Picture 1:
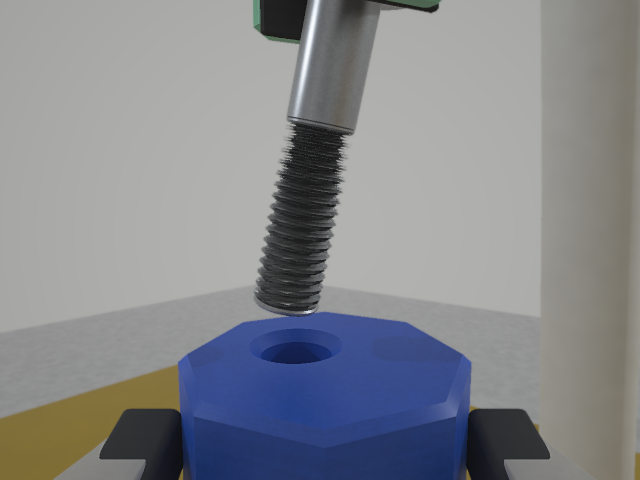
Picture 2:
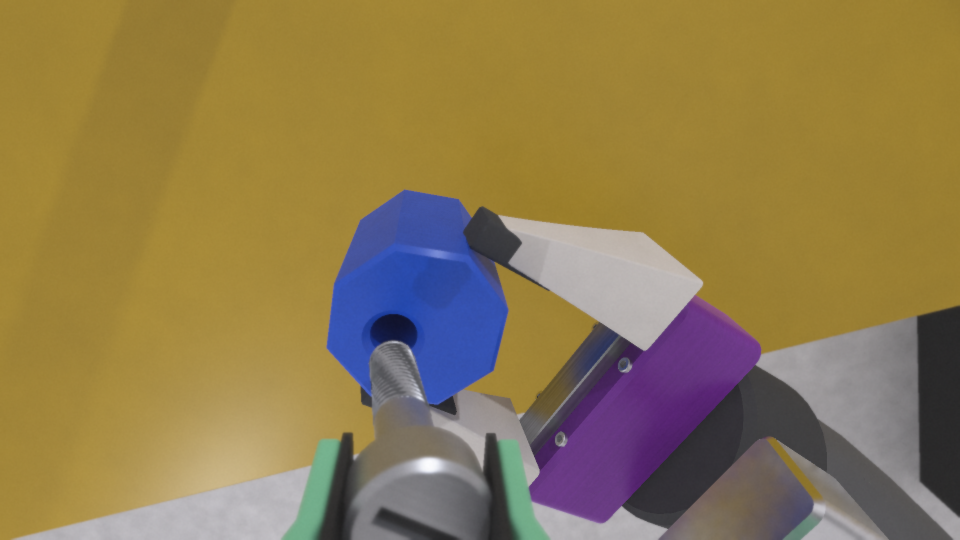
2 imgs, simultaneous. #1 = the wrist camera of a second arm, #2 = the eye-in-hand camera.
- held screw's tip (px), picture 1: x=285, y=304
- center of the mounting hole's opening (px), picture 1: x=296, y=344
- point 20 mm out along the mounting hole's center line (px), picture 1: x=295, y=235
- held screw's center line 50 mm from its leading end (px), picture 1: x=343, y=8
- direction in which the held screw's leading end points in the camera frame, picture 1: [-0.20, 0.96, 0.18]
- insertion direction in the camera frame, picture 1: [0.00, 0.99, 0.15]
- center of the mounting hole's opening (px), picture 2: x=393, y=338
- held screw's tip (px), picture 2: x=392, y=361
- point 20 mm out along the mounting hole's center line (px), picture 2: x=387, y=380
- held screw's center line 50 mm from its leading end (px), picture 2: x=412, y=476
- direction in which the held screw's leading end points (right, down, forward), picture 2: [-0.21, -0.22, 0.95]
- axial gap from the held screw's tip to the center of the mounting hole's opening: 7.9 mm
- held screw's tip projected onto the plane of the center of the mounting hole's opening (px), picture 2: x=394, y=345
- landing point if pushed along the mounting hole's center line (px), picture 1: x=285, y=347
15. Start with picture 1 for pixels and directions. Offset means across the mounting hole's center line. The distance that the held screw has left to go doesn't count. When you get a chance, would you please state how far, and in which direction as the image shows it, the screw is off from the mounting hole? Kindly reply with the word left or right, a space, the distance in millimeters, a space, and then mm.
left 1.9 mm
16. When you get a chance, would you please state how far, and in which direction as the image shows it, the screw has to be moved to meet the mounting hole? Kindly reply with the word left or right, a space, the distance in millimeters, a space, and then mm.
right 1.9 mm
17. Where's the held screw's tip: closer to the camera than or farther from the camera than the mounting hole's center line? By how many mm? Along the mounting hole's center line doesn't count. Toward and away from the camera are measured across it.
closer, 1.2 mm
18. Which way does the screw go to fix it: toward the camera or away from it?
Away from the camera, 1.2 mm.
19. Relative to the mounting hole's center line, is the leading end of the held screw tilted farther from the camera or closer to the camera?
farther
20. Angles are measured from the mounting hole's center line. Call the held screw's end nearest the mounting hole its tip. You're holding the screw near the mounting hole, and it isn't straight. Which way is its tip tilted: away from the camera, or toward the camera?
away
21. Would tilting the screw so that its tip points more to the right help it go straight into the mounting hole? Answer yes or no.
yes
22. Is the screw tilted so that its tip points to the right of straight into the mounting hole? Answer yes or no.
no
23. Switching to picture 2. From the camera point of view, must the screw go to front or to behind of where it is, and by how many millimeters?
To front, 2.2 mm
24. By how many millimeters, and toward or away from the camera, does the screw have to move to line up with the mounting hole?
2.2 mm toward the camera.
